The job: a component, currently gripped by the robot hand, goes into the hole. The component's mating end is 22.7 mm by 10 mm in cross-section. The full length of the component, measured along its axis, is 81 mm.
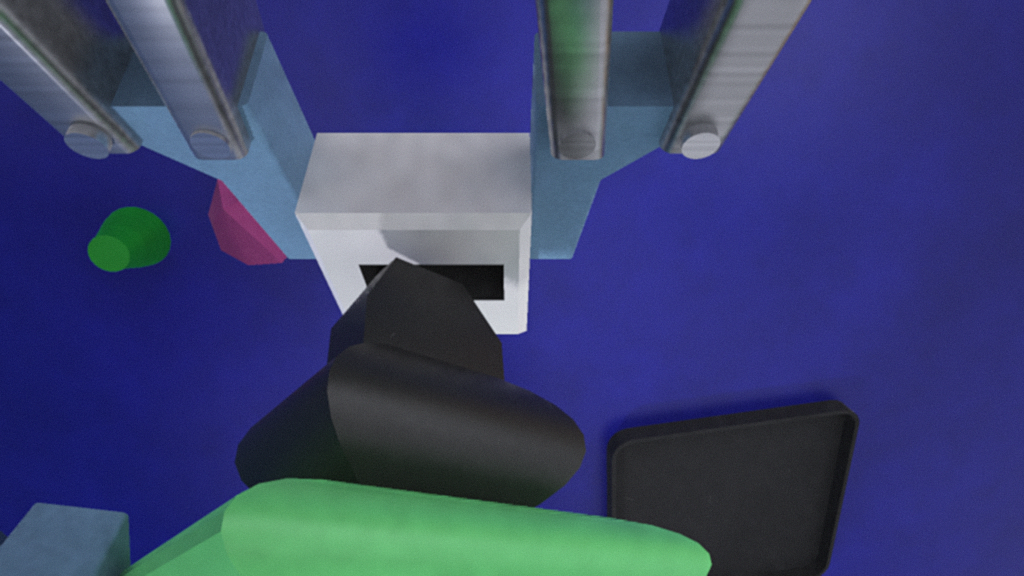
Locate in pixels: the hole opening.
[434, 283]

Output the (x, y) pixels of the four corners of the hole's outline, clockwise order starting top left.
[358, 264], [503, 264], [504, 300], [371, 300]

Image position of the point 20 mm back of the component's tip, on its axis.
[419, 400]

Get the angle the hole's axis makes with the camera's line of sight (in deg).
55°

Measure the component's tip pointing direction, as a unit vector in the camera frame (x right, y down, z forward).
[-0.07, -0.84, 0.54]

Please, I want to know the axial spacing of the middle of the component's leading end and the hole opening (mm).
3.3 mm

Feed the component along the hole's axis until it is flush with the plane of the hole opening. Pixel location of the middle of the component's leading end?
[422, 262]

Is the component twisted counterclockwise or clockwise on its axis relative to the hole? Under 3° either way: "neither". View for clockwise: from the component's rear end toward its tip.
clockwise

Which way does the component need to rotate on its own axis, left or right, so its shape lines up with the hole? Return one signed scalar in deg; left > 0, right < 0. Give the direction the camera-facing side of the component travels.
41

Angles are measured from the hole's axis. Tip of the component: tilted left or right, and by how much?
Left by 4°

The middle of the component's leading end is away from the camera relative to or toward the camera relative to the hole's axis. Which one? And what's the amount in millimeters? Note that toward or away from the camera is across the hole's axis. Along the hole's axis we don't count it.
toward, 5.4 mm

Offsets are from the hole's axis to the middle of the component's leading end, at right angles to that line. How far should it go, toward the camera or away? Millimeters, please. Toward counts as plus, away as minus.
-5.4 mm

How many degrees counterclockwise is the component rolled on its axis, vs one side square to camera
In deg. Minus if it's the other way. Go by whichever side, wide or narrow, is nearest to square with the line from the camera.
-33

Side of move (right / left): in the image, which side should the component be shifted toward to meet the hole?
Right

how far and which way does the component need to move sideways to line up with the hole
2.2 mm right
